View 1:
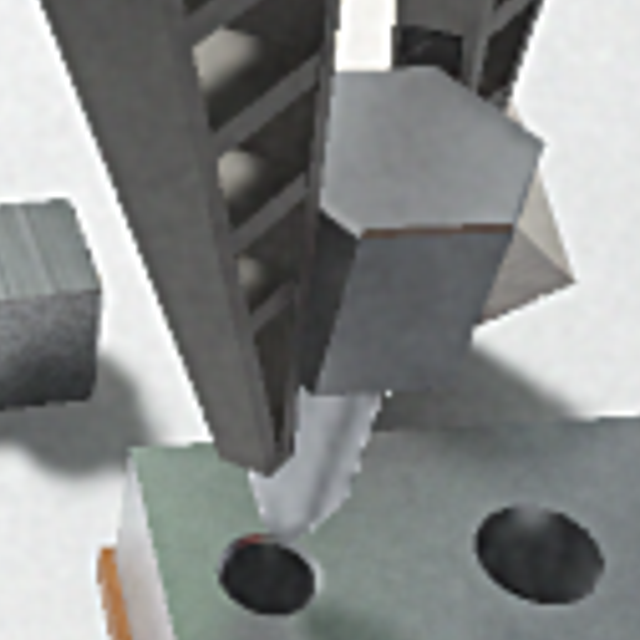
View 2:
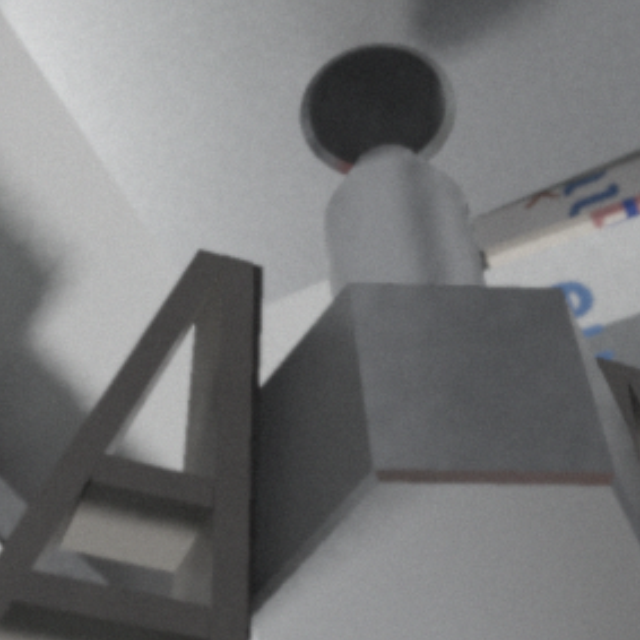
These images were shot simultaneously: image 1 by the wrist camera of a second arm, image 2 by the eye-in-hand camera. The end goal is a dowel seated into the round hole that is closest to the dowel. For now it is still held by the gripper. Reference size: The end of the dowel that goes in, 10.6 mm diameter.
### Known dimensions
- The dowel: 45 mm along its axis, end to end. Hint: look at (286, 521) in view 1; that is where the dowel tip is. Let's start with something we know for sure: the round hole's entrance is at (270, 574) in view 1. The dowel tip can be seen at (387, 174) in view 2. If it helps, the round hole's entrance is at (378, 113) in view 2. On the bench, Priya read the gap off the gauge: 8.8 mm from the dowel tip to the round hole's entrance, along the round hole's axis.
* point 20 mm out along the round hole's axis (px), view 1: (308, 447)
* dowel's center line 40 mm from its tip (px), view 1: (385, 196)
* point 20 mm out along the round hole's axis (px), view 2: (404, 262)
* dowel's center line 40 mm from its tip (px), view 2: (456, 559)
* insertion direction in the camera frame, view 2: [-0.07, -0.65, 0.75]
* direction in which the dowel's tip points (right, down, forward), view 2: [-0.07, -0.66, 0.75]
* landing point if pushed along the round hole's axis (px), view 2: (376, 112)
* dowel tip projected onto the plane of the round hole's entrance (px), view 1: (270, 573)
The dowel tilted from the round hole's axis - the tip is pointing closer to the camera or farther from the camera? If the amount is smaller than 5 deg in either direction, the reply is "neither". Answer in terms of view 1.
neither
